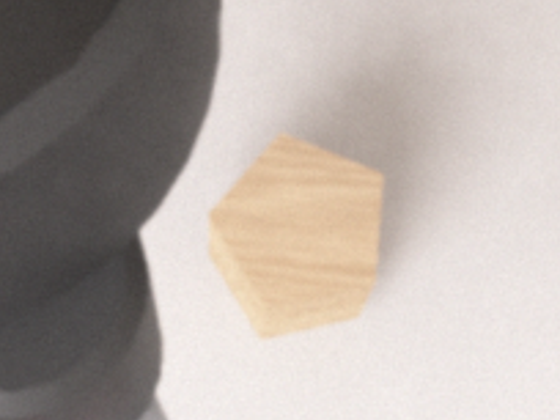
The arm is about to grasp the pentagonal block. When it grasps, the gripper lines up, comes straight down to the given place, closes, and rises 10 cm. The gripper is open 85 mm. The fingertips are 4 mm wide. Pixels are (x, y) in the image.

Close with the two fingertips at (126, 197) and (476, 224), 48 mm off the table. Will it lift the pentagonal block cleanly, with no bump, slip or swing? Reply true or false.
false
